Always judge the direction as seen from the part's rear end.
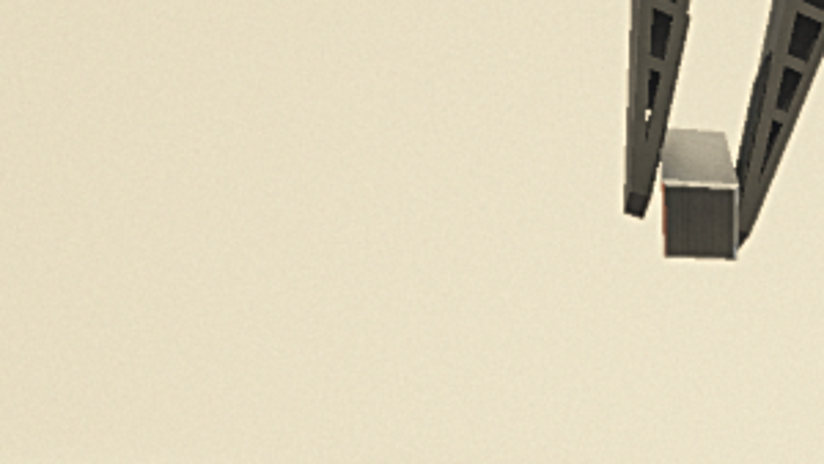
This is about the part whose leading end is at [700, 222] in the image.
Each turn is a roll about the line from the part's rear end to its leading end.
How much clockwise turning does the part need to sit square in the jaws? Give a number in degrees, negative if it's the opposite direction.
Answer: -17
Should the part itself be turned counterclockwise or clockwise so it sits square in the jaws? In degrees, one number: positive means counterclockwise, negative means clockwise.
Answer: 17
